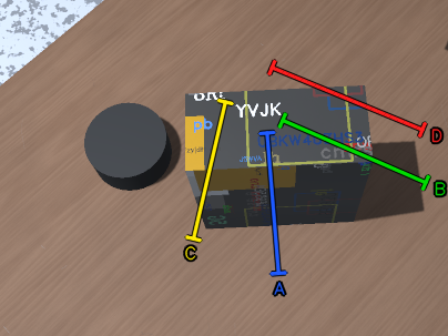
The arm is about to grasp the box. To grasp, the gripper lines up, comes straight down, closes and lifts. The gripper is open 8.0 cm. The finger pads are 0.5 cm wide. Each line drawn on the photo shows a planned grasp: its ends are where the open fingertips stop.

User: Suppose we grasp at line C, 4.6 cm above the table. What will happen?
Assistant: It's held firmly, and lifts cleanly.
